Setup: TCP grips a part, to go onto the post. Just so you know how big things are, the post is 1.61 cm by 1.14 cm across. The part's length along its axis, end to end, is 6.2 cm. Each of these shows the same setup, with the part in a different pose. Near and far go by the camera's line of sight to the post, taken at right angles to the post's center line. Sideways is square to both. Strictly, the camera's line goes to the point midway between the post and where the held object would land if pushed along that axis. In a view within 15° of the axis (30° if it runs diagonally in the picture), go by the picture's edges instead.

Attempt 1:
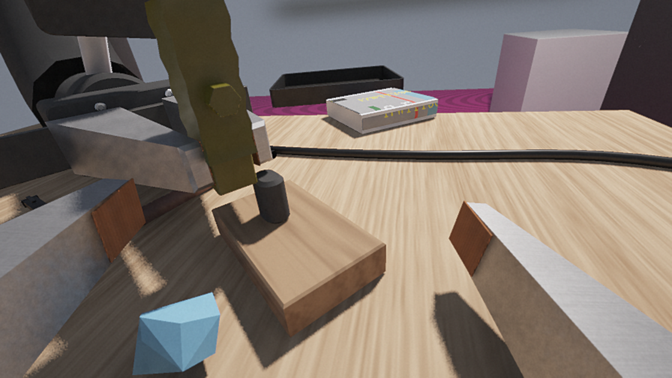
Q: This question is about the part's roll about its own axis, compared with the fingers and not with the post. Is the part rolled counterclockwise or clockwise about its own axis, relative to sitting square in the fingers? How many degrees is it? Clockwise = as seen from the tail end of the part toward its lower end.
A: clockwise, 11°

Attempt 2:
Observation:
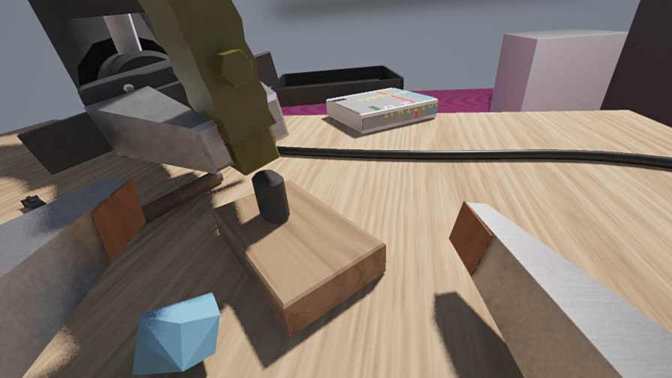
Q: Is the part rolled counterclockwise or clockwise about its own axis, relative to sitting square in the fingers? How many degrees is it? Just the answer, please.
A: 0°
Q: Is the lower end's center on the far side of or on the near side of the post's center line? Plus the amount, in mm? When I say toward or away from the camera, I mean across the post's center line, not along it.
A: near side, 2.0 mm

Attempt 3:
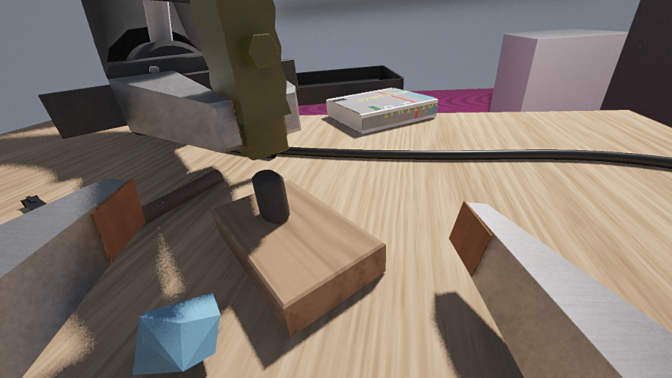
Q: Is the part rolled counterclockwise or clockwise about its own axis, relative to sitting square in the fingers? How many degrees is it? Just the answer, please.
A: 0°
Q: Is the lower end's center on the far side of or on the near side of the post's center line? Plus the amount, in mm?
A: 0.0 mm

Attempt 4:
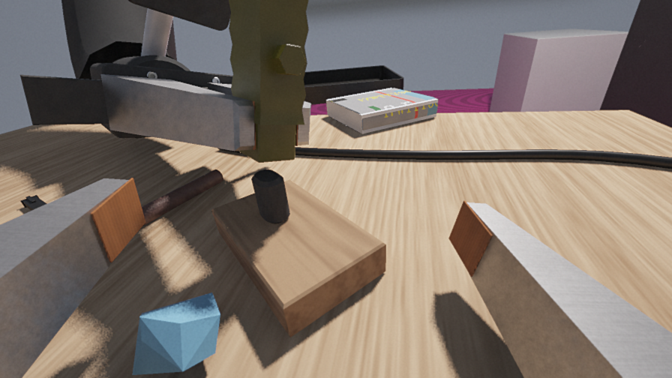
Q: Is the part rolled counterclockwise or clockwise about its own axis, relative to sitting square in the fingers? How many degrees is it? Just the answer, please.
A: clockwise, 7°
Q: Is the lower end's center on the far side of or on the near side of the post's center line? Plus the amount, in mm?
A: far side, 0.4 mm

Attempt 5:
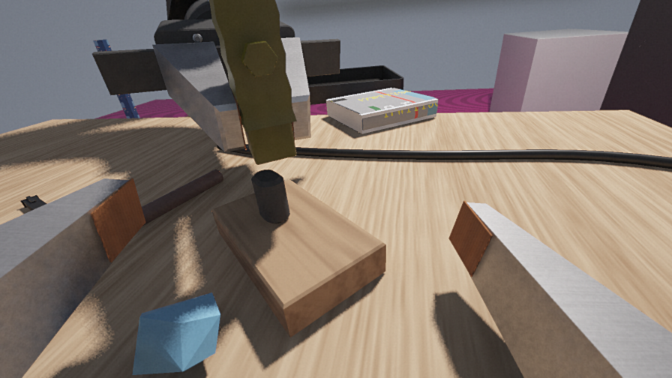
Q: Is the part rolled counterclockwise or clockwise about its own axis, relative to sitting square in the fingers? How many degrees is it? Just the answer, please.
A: 0°
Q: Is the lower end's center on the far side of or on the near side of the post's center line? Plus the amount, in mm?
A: near side, 1.5 mm

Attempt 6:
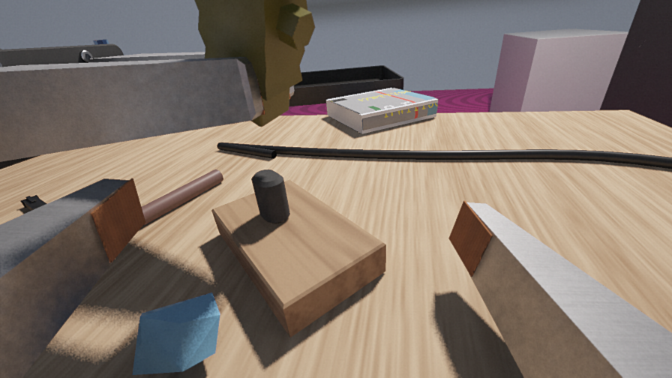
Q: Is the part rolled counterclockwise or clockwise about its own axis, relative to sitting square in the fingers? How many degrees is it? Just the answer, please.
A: clockwise, 19°
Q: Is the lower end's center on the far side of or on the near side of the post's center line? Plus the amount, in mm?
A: far side, 2.7 mm

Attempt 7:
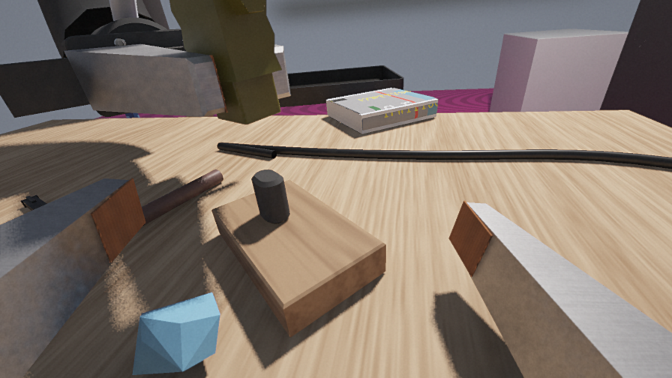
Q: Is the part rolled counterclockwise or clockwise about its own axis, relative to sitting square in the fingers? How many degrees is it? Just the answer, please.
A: counterclockwise, 5°
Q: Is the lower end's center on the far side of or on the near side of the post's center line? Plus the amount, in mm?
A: near side, 0.7 mm

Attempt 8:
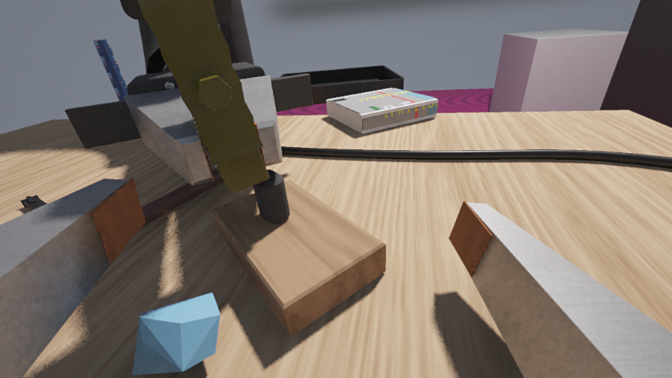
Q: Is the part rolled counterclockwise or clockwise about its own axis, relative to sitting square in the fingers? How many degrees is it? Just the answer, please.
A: counterclockwise, 1°
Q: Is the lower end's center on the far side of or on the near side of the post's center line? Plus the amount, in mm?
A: near side, 3.0 mm
